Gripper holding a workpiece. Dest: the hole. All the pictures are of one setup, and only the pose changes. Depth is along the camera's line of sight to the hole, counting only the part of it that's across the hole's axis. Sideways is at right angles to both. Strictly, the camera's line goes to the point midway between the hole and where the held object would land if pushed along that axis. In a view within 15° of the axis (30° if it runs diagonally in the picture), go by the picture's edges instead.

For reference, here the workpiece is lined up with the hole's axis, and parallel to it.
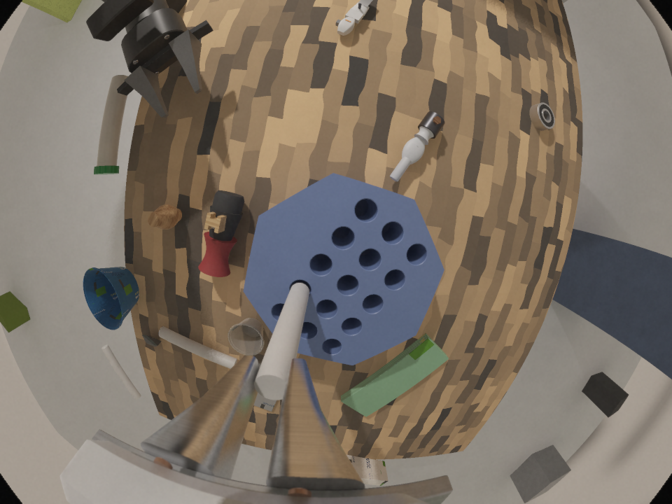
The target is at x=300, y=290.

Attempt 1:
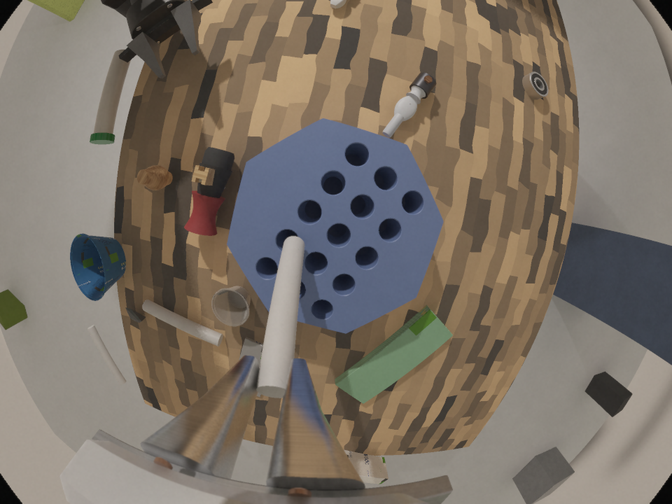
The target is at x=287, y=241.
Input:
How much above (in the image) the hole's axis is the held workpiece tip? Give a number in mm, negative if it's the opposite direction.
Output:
-1.4
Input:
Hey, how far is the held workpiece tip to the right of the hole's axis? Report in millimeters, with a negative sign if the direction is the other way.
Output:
5.7
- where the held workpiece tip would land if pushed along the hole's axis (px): x=295, y=243
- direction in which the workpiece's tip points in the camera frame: [-0.03, -0.61, 0.79]

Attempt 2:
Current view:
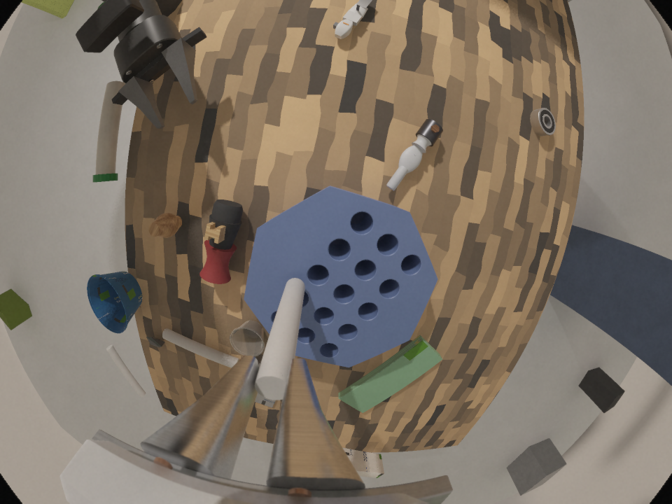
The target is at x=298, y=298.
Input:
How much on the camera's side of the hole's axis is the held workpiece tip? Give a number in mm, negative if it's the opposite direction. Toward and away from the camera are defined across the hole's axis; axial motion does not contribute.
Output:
13.0
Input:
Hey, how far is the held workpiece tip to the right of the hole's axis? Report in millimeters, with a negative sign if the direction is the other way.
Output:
-4.9
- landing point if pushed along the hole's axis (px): x=296, y=282
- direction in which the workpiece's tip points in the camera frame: [-0.05, -0.27, 0.96]

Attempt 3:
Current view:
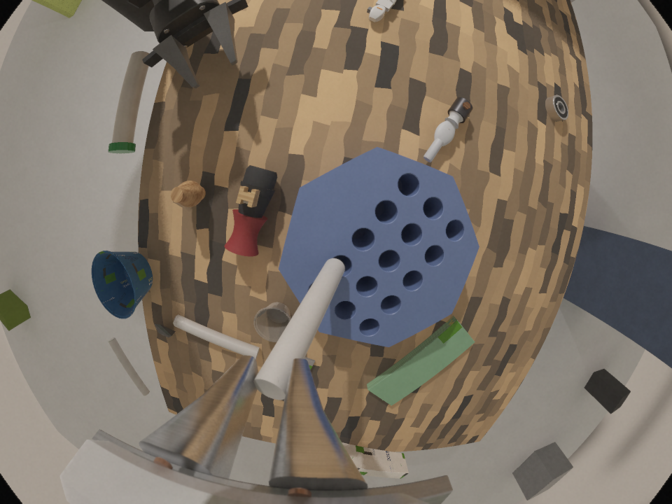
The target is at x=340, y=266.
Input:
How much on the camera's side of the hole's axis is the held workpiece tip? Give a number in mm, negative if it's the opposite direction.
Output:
2.2
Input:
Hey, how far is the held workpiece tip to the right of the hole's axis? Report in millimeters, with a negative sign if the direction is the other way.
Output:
-4.0
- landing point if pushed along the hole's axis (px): x=335, y=264
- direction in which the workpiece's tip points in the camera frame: [0.26, -0.44, 0.86]

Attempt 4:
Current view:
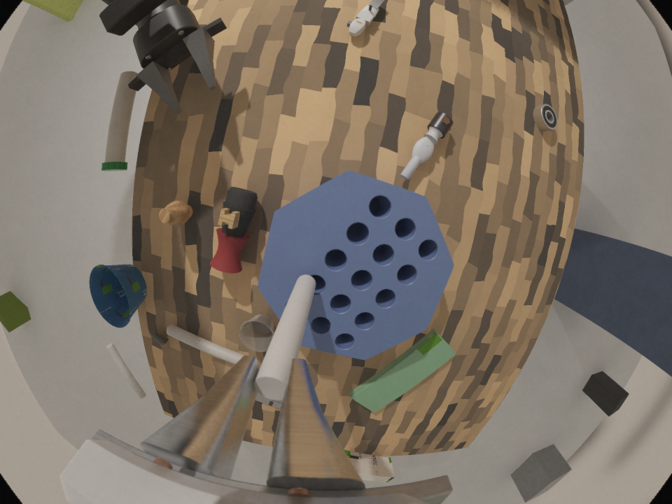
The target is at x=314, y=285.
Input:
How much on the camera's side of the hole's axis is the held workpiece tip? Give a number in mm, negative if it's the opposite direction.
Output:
2.8
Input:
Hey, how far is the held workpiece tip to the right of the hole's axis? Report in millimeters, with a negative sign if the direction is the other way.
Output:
-6.8
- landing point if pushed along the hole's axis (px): x=307, y=280
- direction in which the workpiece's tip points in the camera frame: [0.03, -0.30, 0.95]

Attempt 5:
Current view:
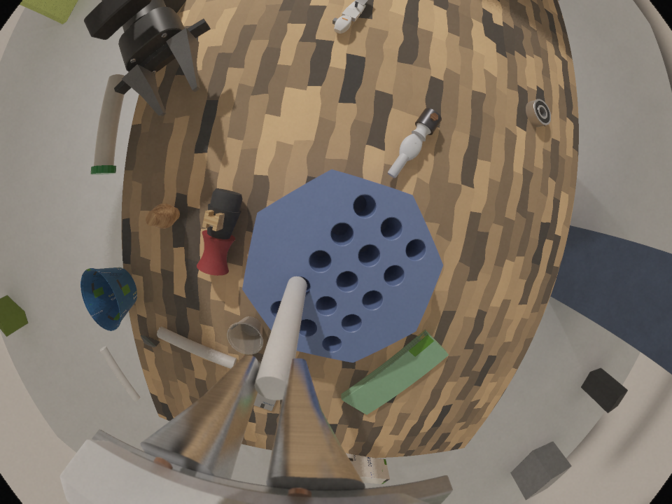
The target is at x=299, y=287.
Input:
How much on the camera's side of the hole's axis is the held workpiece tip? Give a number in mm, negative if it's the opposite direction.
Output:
2.3
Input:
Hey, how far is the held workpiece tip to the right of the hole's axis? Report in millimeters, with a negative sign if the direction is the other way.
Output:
-2.2
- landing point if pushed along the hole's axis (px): x=297, y=283
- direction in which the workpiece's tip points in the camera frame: [-0.04, -0.29, 0.96]

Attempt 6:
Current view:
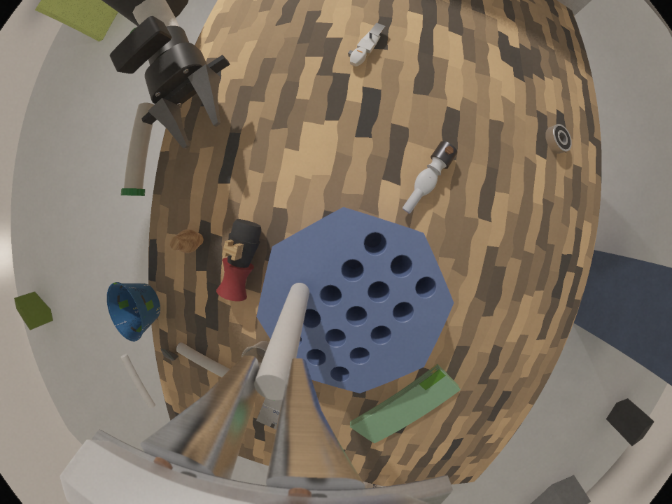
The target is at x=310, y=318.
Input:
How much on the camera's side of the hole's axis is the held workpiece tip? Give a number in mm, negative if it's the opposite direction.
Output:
17.2
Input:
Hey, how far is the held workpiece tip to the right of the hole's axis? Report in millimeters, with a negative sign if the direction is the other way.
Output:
-18.2
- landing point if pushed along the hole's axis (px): x=301, y=289
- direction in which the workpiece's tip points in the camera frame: [-0.02, -0.23, 0.97]

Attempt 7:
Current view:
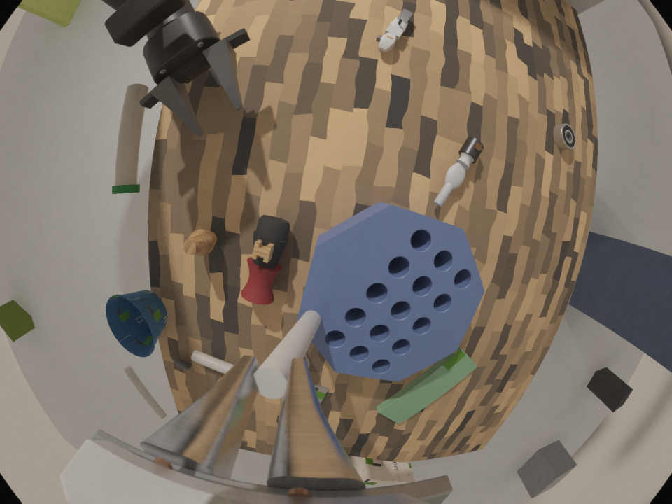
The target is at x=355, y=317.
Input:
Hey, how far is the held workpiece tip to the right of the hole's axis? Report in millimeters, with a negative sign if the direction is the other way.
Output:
-34.6
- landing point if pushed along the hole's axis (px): x=311, y=318
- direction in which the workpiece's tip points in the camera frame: [0.07, 0.01, 1.00]
